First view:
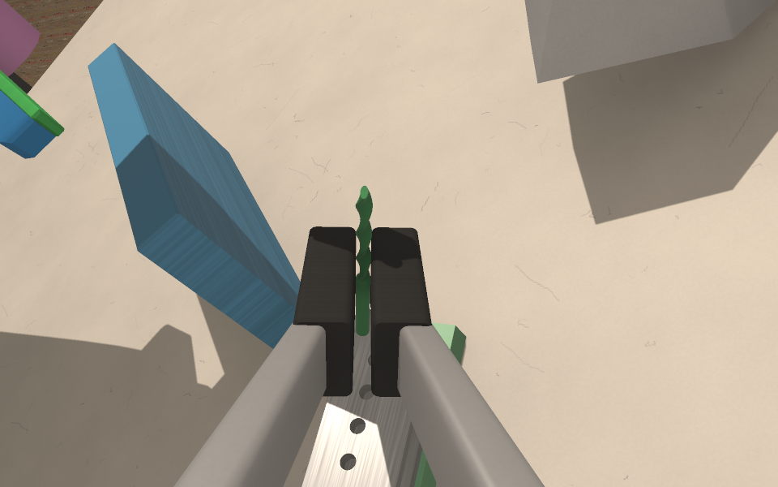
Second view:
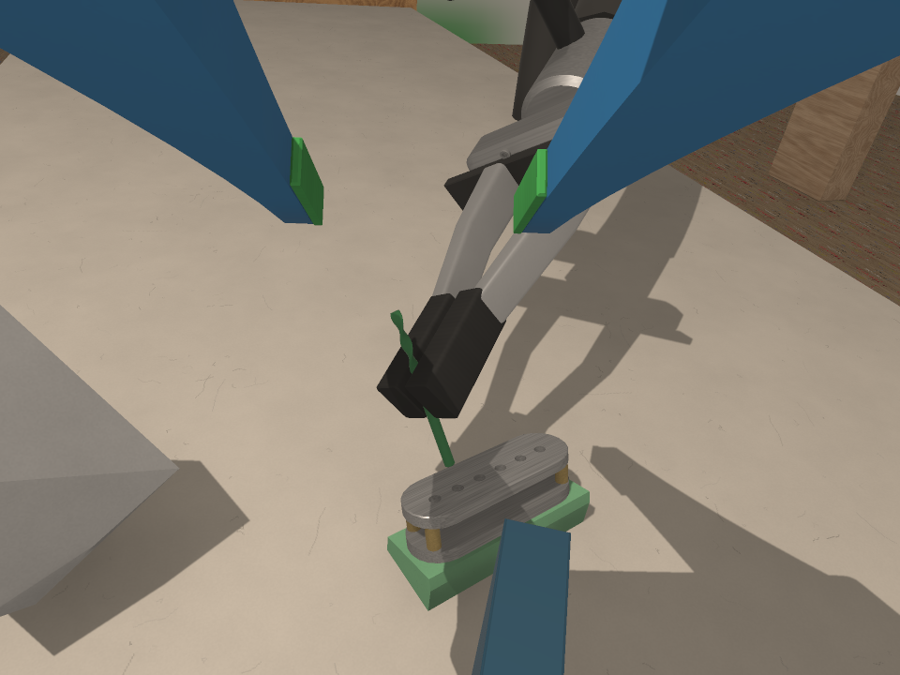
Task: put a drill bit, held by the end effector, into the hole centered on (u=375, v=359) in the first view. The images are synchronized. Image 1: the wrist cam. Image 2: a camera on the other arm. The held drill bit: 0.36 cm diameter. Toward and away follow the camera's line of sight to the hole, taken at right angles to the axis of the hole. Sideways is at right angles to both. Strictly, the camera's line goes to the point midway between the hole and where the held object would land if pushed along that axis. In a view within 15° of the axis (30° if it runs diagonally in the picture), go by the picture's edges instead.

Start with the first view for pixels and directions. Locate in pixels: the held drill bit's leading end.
(362, 330)

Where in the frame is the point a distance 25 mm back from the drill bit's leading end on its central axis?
(363, 276)

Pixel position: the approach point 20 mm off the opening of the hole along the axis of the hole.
(356, 326)

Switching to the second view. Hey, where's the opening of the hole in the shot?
(457, 488)

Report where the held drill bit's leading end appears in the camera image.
(450, 464)

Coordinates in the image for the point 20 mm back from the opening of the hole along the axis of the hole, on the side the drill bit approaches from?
(452, 437)

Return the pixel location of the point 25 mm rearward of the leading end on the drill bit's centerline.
(425, 397)

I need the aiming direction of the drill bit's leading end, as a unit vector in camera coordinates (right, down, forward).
[0.32, 0.92, 0.21]

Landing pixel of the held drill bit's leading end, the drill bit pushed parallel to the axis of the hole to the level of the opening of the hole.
(453, 493)

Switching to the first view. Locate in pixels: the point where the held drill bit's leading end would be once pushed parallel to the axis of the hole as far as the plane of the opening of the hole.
(372, 349)

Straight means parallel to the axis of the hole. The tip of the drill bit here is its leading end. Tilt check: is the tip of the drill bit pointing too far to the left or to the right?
left

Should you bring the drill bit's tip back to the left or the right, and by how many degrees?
The right, 15°

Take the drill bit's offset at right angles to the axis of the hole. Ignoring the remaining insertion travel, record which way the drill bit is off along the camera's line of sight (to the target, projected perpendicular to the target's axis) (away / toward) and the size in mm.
Away, 3 mm
